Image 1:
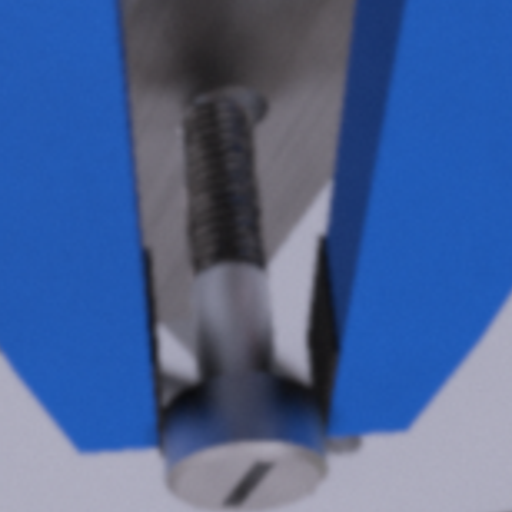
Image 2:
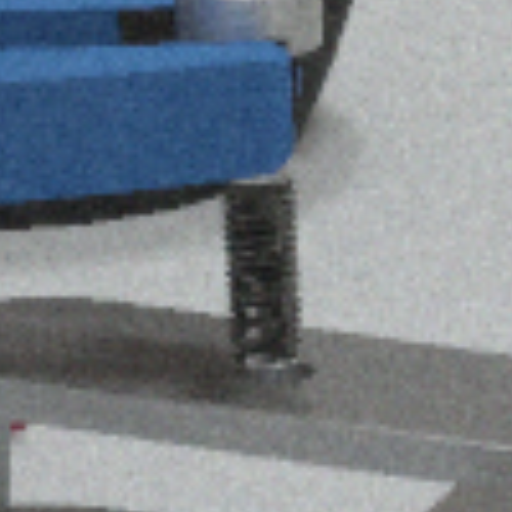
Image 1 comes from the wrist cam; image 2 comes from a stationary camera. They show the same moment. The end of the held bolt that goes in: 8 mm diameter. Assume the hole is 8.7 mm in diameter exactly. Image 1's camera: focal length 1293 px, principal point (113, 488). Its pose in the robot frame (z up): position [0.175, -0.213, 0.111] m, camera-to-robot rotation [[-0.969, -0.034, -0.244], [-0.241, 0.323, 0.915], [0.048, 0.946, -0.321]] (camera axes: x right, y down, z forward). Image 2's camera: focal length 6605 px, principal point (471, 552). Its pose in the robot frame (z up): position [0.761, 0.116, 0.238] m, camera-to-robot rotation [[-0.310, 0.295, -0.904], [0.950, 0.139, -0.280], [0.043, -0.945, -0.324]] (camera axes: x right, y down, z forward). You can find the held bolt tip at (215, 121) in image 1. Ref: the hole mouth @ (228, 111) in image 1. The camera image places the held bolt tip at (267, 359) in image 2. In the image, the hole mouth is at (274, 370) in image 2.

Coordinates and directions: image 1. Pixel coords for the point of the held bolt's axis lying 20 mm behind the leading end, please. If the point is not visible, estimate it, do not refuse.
(229, 282)
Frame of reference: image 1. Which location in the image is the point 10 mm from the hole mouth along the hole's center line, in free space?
(235, 193)
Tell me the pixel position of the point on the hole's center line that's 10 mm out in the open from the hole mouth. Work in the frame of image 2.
(277, 279)
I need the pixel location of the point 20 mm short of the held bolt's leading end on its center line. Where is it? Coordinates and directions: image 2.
(257, 176)
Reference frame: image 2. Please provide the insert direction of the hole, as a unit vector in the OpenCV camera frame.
[-0.04, 0.95, 0.32]
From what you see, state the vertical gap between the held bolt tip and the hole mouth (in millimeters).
1.6
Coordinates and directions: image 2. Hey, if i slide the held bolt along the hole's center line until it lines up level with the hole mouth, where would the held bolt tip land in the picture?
(267, 374)
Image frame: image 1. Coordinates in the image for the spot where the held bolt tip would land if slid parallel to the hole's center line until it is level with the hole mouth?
(214, 108)
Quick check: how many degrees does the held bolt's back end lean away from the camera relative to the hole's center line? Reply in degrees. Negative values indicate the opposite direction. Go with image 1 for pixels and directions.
-5
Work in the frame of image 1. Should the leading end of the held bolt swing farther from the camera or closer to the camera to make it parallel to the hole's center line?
closer
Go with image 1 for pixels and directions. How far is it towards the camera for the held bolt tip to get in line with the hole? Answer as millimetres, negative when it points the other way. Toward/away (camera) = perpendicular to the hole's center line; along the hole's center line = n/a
-0.8
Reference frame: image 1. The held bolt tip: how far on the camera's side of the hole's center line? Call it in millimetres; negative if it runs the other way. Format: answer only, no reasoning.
0.8
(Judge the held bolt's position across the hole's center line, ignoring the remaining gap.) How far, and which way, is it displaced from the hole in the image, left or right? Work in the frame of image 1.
1.5 mm left
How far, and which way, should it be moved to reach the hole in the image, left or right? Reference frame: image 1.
1.5 mm right
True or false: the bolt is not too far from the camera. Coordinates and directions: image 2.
True
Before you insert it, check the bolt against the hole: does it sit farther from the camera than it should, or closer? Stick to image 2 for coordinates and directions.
Closer
